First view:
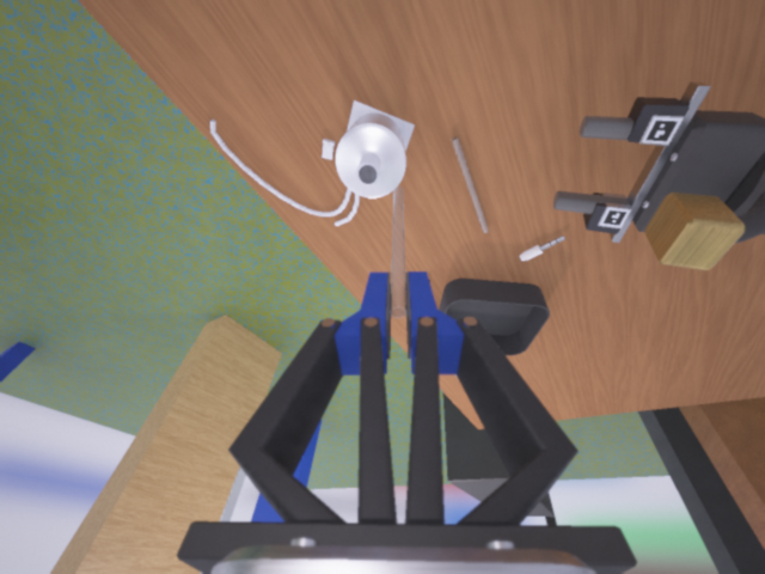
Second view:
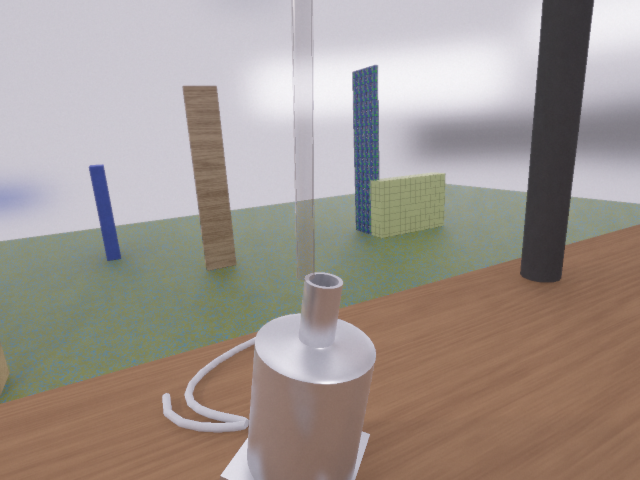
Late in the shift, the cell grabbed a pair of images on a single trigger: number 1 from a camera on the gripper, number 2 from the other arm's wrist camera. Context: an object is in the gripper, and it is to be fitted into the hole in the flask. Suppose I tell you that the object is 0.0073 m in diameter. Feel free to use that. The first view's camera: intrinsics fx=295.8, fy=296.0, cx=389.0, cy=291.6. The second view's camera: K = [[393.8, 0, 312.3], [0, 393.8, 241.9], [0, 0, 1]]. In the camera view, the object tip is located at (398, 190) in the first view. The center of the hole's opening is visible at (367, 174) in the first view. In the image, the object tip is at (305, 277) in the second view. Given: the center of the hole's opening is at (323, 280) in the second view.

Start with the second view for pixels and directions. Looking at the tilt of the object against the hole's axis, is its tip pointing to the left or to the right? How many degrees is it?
7° right

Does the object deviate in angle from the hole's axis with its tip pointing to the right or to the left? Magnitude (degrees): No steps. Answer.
7° right

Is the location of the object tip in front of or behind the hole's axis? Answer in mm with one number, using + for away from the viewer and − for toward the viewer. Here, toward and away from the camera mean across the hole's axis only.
-23.6

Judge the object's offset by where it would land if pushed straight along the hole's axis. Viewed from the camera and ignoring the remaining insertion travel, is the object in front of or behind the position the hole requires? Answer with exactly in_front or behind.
in_front

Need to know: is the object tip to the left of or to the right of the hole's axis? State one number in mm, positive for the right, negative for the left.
-8.0

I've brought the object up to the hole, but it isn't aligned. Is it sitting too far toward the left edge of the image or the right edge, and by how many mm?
The left edge, 8.0 mm

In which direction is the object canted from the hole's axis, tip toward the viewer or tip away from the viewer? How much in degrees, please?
0°

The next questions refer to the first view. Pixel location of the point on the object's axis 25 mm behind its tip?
(398, 206)

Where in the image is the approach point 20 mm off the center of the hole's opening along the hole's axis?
(365, 182)

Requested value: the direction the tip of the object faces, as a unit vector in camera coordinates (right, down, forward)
[0.02, -0.69, 0.72]

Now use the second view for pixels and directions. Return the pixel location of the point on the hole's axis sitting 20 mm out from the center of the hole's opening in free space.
(329, 239)

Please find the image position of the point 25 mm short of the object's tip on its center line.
(304, 216)

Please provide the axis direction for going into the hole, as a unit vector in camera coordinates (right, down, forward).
[-0.11, 0.94, 0.32]

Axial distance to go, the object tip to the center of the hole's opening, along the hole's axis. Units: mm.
10.8 mm

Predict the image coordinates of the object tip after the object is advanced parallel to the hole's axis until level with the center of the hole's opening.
(302, 300)

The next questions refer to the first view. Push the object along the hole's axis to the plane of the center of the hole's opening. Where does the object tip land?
(398, 186)
